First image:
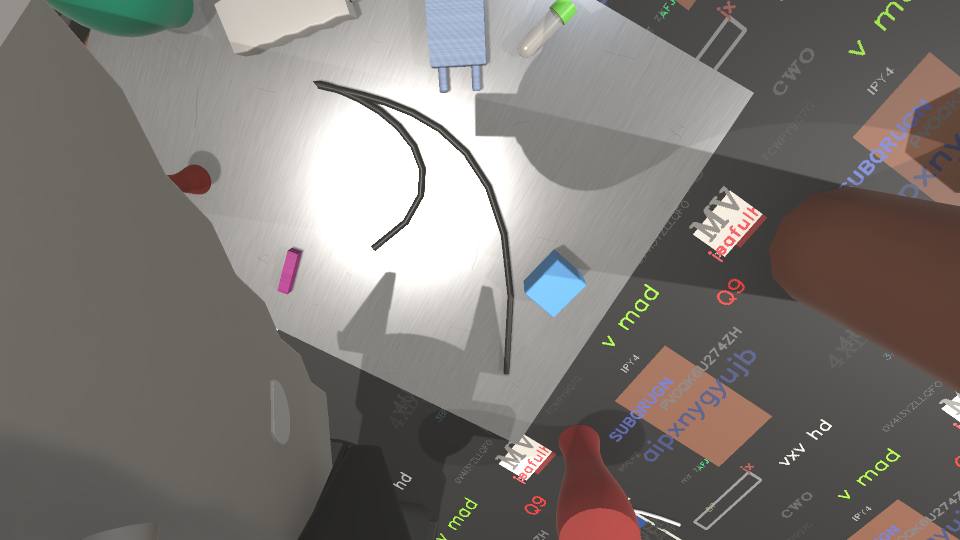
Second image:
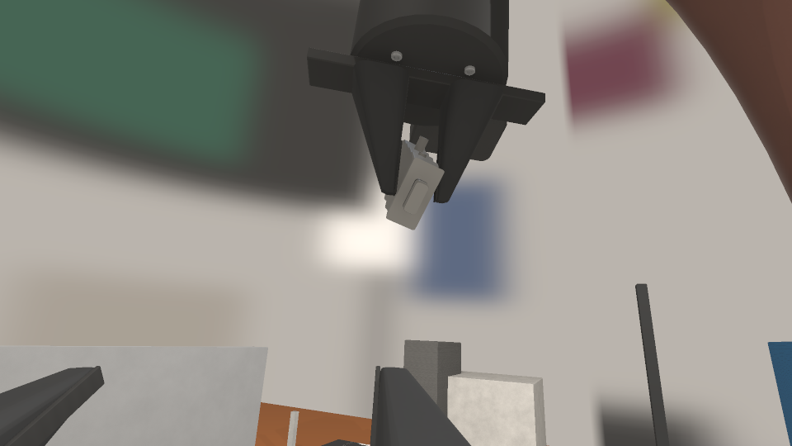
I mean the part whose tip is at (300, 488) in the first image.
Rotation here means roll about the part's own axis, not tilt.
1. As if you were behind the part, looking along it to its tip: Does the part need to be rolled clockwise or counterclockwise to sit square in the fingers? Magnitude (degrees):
clockwise, 15°
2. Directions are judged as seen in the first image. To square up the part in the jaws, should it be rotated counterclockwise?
no
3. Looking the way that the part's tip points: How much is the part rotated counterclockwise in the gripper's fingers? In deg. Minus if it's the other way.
15
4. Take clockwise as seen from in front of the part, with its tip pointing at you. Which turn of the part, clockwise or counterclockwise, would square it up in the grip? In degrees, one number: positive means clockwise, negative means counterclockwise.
-15
